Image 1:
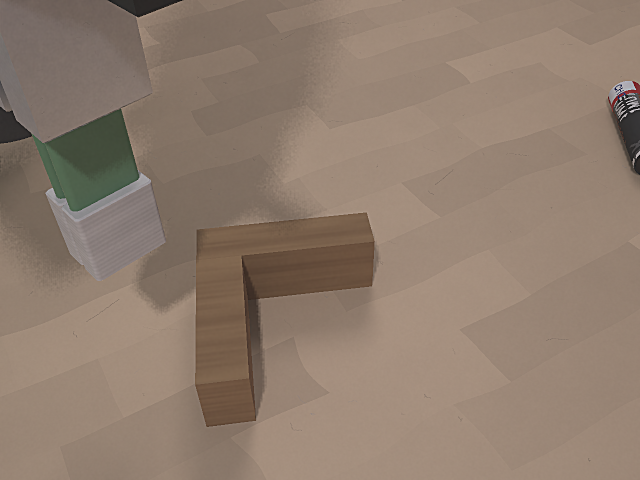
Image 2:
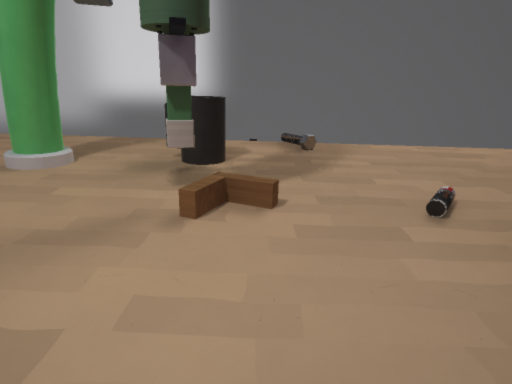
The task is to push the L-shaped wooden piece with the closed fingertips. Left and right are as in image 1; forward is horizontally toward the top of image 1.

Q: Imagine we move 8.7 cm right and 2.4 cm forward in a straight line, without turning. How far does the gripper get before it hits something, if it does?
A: All the way
